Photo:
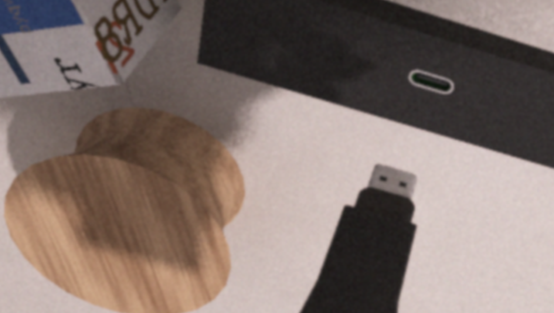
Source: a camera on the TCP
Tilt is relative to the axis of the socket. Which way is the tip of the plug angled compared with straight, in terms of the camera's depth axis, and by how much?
Toward the camera, 9°
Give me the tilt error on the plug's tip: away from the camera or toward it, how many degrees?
Toward the camera, 9°
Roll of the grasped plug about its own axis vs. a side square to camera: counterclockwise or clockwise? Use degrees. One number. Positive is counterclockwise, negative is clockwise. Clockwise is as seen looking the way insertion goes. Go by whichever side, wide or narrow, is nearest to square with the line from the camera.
0
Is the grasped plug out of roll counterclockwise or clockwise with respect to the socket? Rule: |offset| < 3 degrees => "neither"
neither
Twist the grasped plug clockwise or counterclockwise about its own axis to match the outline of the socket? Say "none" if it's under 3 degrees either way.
none
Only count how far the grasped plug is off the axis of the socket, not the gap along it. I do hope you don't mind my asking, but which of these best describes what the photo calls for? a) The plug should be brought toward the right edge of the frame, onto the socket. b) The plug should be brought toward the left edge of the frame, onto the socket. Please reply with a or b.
a
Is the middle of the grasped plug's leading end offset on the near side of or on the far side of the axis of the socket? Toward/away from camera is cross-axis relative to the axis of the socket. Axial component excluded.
Near side
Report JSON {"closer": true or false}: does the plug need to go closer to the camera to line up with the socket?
{"closer": false}
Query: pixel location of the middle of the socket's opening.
(431, 81)
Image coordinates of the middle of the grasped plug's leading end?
(396, 171)
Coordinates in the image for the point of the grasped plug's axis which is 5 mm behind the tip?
(389, 192)
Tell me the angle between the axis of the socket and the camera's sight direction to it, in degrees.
36 degrees
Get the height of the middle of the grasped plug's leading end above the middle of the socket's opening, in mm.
33.1 mm
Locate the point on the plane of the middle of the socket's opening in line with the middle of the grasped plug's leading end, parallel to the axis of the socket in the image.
(426, 71)
